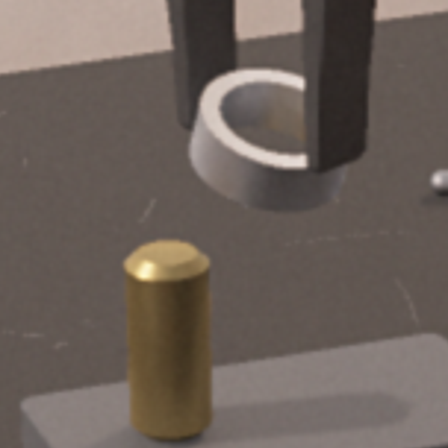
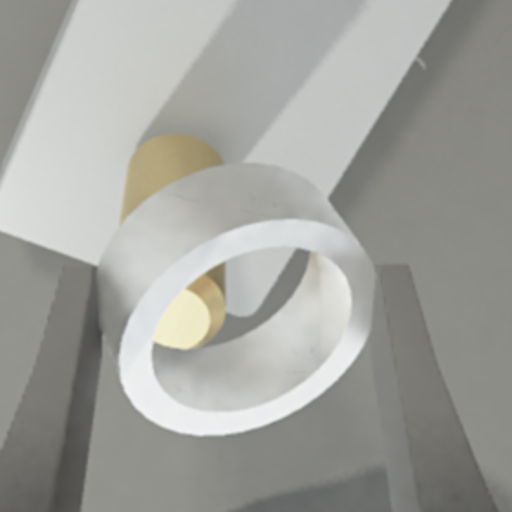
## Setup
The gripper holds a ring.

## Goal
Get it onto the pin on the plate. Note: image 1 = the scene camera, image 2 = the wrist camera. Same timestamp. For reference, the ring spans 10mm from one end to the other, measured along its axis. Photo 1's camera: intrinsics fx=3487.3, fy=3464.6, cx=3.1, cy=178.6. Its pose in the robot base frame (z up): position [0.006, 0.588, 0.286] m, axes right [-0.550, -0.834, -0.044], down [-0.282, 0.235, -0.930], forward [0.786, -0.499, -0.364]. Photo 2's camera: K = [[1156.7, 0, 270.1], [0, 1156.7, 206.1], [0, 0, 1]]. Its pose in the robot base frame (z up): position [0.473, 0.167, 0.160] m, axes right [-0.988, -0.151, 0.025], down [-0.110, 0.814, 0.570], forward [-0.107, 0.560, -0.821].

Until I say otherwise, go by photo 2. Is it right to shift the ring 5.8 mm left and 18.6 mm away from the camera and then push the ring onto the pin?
Not yet. Tilt the ring's back end 20.5 degrees left, pivoting on its leading end. Then make that move, and guide it straight on.
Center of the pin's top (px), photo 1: (166, 253)
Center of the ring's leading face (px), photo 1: (266, 164)
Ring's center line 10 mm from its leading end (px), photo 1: (278, 119)
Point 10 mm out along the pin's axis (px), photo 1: (165, 200)
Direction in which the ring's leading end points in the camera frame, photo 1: [-0.16, 0.78, 0.61]
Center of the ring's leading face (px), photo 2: (218, 271)
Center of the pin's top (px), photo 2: (165, 319)
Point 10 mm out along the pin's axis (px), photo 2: (161, 374)
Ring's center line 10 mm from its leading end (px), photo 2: (252, 330)
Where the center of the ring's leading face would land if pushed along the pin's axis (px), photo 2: (220, 199)
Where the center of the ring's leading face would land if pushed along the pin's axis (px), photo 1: (267, 234)
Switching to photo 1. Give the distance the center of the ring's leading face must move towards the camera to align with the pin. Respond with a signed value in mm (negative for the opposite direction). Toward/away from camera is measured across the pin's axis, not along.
7.6
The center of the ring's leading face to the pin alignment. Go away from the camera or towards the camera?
Towards
